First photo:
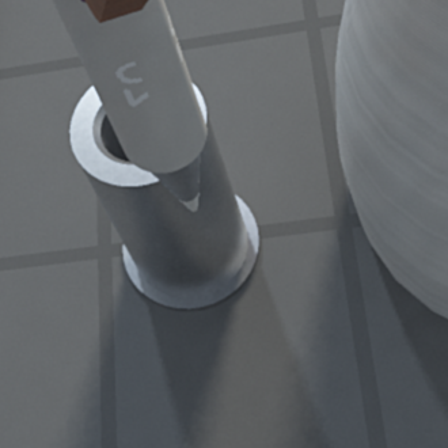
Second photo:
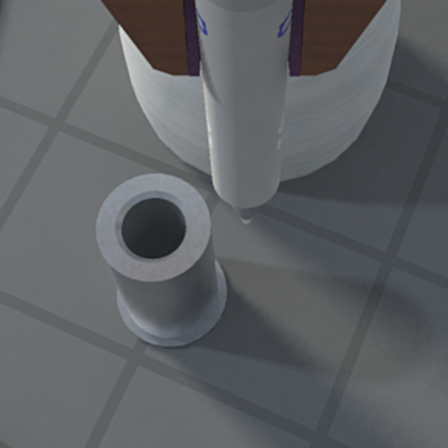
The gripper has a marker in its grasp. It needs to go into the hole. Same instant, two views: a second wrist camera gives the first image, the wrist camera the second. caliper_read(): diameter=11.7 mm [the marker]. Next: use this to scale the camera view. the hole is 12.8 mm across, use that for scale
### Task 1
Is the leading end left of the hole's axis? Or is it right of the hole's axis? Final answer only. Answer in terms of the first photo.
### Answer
Right
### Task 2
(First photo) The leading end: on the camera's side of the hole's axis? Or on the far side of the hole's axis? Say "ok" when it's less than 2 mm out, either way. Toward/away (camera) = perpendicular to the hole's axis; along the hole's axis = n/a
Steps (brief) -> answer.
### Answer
The first photo: leading end at (193, 207), hole at (137, 123)
The second photo: leading end at (246, 221), hole at (153, 226)
Let g be the gap along the axis, d the offset away from the first photo's camera, and s the offset to the right in the first photo
s ≈ 3.0 mm
In the first photo it looks -15.0 mm out along the axis: 0.55 g + 0.84 d - 0.01 s = -15.0
In the second photo it looks 17.6 mm across the axis (right is positive): -0.92 d + 0.4 s = 17.6
Solving: g = 0.0 mm, d = -17.8 mm
Answer: Camera's side
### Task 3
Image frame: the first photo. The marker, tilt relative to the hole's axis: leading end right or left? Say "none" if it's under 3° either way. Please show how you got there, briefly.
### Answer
Leading end at (193, 207)
30 mm back along its center line: (151, 104)
If it were straight, that would be at (151, 104)
The difference has a component of 0.0 px right
At about 7.74 px/mm, that's 0.0 / 7.74 = 0.0 mm
Its rear end leans asin(0.0 / 30) = 0° that way
Answer: none
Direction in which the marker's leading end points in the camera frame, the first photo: [0.26, 0.55, 0.80]
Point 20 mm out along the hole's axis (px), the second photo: (142, 186)
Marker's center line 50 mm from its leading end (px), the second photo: (245, 100)
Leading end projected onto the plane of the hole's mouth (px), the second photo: (246, 221)
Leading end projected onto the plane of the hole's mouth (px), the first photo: (194, 208)
